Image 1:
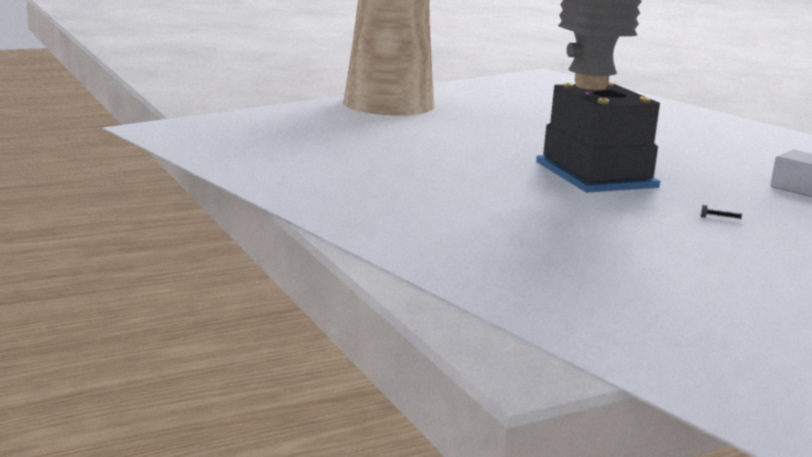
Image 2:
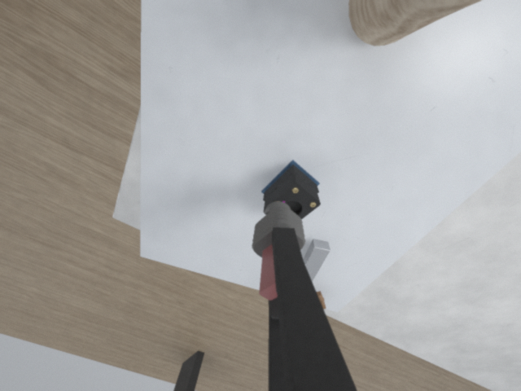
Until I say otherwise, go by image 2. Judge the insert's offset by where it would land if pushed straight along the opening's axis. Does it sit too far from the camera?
No.
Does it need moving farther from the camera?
Yes.
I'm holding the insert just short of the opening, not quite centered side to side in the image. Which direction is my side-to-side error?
Leftward.
